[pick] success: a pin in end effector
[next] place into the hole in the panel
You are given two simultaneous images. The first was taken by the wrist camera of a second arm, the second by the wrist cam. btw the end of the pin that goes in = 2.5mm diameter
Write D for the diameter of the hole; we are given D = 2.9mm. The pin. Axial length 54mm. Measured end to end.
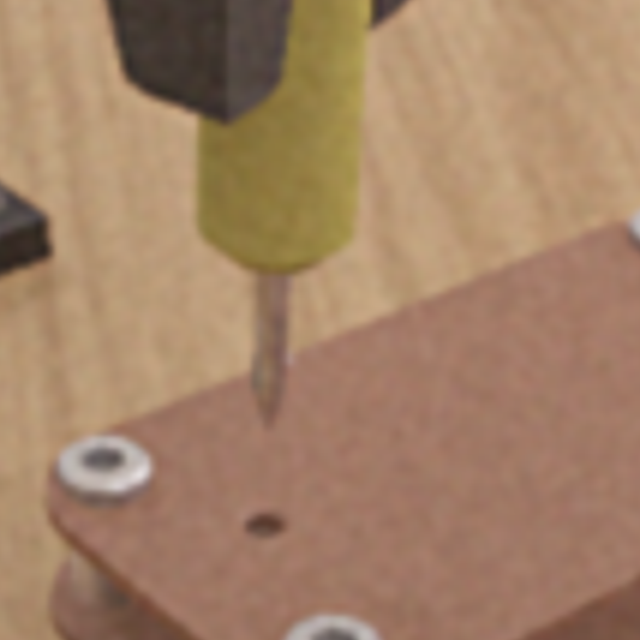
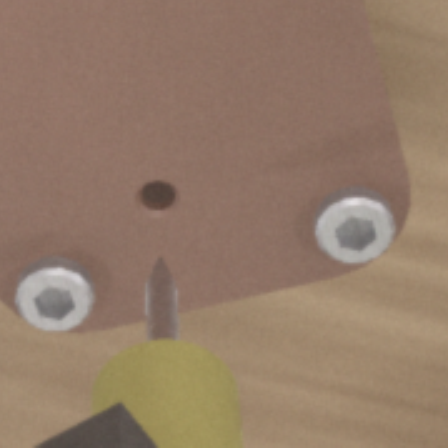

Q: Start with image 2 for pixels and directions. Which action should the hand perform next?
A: It's lined up and straight, so guide it straight in.
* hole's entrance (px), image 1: (264, 522)
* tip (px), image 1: (268, 430)
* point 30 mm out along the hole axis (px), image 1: (278, 149)
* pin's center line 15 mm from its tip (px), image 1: (275, 243)
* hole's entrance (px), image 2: (157, 199)
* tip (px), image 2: (159, 258)
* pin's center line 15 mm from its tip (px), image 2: (164, 384)
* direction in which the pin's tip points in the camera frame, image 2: [0.00, -0.39, 0.92]
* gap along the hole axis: 8.1 mm
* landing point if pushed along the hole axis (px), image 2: (157, 199)
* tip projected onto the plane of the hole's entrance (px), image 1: (264, 522)
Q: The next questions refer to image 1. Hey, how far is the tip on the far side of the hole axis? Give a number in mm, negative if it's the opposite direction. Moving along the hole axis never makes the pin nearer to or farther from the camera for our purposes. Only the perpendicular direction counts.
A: 0.0
